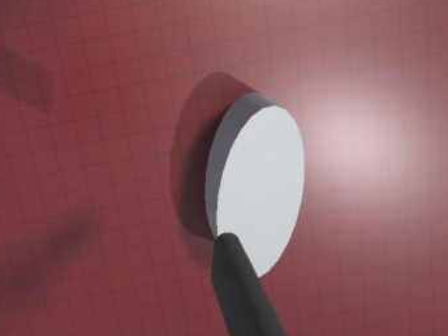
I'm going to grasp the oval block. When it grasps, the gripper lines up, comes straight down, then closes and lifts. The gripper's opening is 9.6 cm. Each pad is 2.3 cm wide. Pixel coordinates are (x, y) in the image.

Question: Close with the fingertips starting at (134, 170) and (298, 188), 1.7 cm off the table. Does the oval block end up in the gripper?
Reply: Yes
